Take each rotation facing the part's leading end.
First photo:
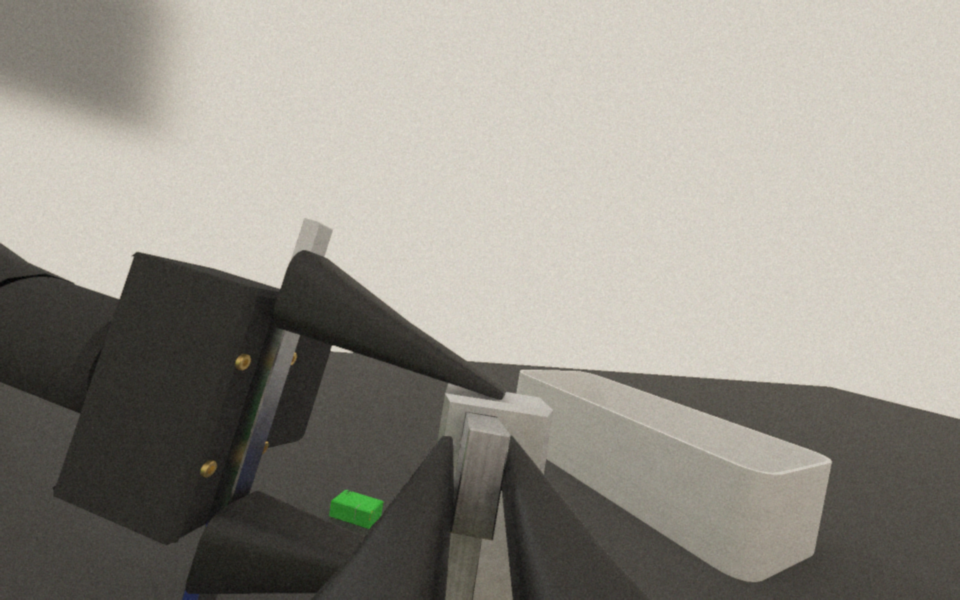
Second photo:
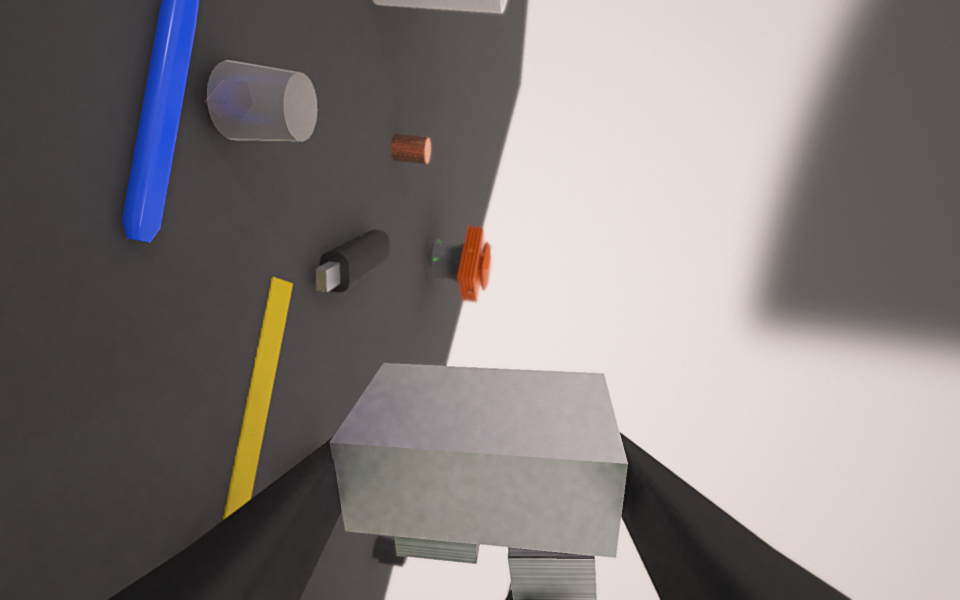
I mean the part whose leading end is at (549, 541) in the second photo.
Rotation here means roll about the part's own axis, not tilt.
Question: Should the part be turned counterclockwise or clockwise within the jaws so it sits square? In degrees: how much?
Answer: 11 deg clockwise
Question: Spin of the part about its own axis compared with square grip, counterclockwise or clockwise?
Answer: counterclockwise
